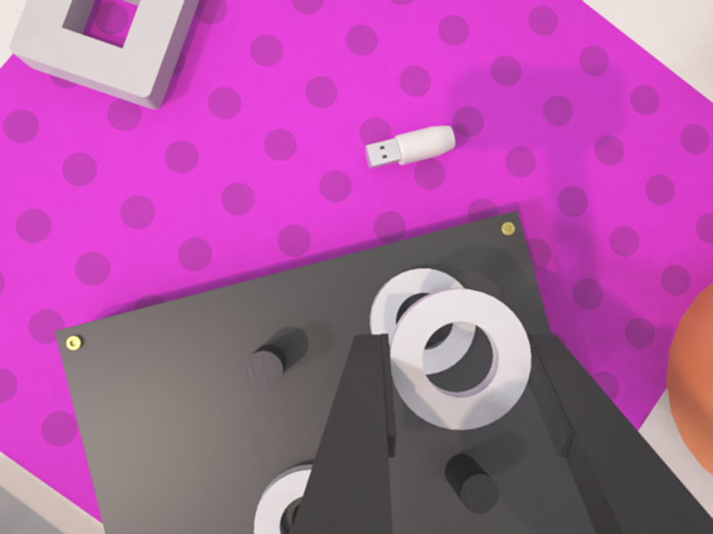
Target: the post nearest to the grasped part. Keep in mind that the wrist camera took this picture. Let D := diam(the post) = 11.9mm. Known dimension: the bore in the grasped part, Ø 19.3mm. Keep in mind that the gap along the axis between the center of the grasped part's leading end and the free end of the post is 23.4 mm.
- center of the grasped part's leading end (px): [456, 355]
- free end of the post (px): [433, 323]
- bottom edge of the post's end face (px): [434, 343]
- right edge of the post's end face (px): [452, 323]
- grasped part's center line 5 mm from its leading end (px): [460, 359]
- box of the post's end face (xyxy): [415, 304, 452, 342]
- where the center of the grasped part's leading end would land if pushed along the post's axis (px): [435, 346]

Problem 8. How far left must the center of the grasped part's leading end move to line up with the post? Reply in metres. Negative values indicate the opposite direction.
+0.0006

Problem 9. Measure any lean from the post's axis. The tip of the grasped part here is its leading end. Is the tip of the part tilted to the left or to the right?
The tip is tilted to the right.

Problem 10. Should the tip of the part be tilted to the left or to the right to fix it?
The tip should be tilted to the left.

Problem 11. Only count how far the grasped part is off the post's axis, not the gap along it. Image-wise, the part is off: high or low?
Low

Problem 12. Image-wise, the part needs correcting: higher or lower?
Higher
